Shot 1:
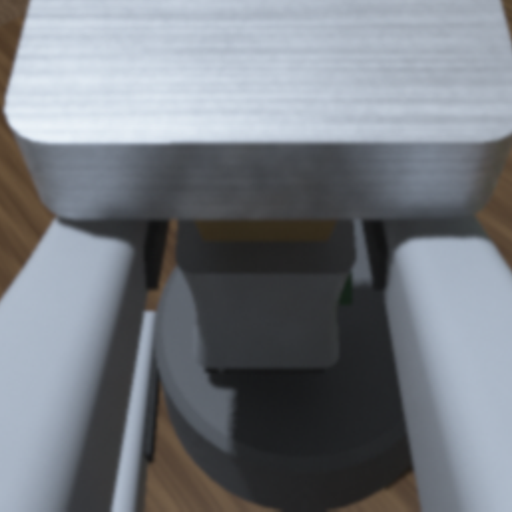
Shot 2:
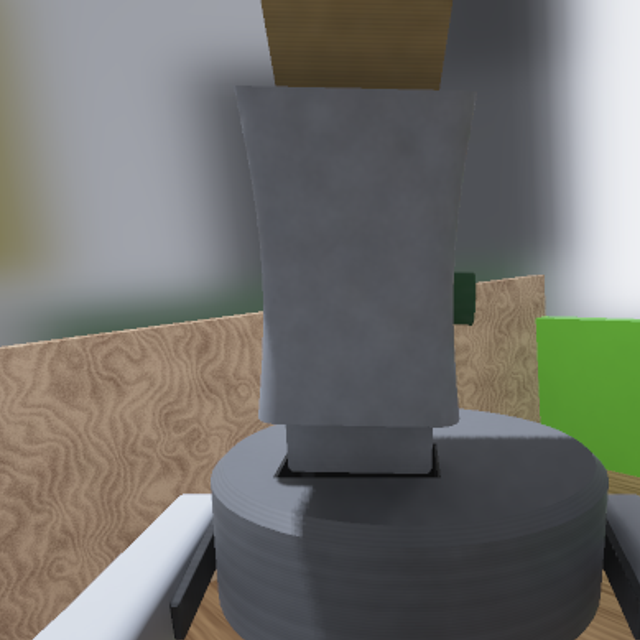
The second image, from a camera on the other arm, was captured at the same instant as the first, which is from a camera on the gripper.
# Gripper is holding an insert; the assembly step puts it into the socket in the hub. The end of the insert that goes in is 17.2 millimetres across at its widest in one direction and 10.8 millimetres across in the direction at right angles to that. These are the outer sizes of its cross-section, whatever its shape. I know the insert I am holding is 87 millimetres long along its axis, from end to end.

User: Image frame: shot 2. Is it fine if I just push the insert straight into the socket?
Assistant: No. Swing the insert's back end 10° away from the camera, pivoting on its leading end. Then guide it straight in.
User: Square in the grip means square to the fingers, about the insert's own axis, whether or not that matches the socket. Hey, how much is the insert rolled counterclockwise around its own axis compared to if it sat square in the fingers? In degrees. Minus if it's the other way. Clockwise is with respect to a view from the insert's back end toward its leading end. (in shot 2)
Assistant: 0
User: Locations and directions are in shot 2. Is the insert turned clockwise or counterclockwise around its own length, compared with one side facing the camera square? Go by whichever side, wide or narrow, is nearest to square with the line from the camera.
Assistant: Clockwise
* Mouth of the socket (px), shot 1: (264, 334)
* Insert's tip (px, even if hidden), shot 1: (266, 334)
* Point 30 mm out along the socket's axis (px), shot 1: (259, 226)
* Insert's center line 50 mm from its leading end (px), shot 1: (265, 185)
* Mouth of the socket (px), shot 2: (360, 459)
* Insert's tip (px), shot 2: (362, 452)
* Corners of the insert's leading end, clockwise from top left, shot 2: (304, 433), (425, 435), (427, 474), (292, 471)
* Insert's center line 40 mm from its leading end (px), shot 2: (360, 113)
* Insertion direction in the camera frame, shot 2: [0.00, 0.97, 0.23]
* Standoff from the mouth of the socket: 1.1 mm
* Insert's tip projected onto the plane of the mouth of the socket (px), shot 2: (362, 461)
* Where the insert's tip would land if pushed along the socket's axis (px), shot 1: (266, 338)
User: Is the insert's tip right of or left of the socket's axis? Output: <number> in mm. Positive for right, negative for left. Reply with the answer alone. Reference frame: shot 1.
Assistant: 0.3
